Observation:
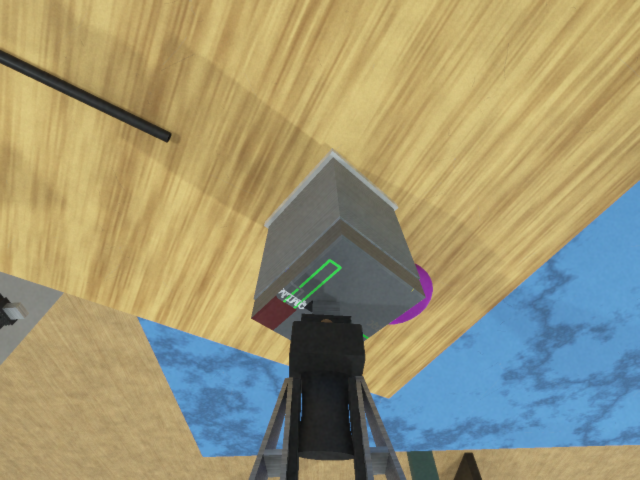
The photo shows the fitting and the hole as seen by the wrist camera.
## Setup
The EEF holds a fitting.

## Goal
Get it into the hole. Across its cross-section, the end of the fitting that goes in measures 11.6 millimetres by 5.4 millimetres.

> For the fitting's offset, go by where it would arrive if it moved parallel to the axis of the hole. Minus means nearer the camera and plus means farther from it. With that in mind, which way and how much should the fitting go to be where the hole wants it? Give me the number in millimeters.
+3.6 mm

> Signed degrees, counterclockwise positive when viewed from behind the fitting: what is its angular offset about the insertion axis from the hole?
+38

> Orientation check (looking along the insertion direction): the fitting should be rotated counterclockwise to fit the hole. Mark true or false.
False

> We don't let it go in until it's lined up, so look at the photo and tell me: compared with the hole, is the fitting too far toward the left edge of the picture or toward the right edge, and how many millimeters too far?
Toward the right edge, 3.5 mm

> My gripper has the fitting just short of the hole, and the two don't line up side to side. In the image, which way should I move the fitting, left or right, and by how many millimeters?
Left, 3.5 mm

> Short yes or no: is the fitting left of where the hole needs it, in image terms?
No

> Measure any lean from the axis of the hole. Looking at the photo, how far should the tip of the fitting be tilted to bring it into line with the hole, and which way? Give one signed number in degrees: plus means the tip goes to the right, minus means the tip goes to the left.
-2°
